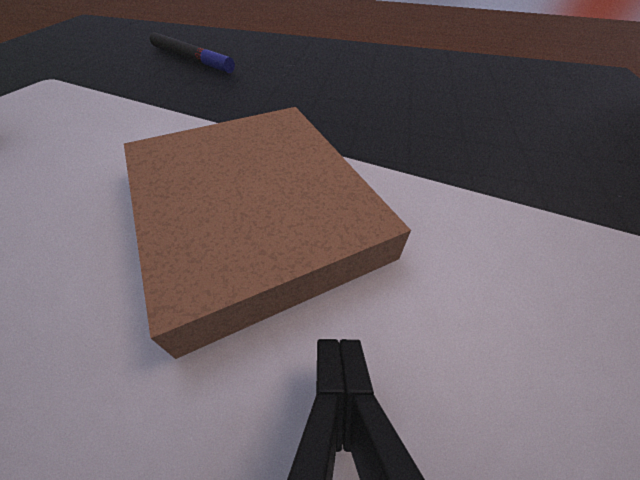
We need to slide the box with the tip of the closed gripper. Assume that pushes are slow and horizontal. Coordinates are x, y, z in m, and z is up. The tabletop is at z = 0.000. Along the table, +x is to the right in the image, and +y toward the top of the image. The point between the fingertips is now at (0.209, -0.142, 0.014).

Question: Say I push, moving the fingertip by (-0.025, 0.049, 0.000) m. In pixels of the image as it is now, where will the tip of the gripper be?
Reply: (286, 264)

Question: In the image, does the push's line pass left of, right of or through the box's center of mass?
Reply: Through it

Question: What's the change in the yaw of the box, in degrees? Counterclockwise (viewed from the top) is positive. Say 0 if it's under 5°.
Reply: 0

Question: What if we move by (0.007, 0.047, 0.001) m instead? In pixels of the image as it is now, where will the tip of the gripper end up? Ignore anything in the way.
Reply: (348, 267)

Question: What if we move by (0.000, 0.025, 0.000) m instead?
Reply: (335, 308)

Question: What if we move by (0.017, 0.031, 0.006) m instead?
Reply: (373, 291)

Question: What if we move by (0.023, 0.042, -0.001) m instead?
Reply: (379, 278)

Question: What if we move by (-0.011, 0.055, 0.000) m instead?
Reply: (312, 255)
